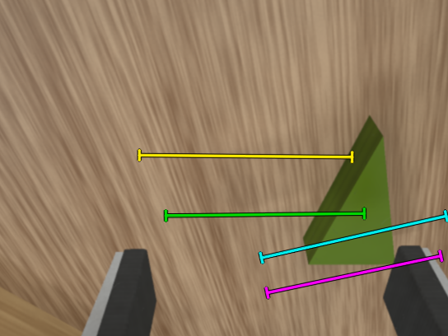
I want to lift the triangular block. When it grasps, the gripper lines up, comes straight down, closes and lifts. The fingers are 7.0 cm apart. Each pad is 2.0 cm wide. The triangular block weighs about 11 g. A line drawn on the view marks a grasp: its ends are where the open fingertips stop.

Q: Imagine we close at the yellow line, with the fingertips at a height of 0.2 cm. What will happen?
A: A finger hits the triangular block on the way in.
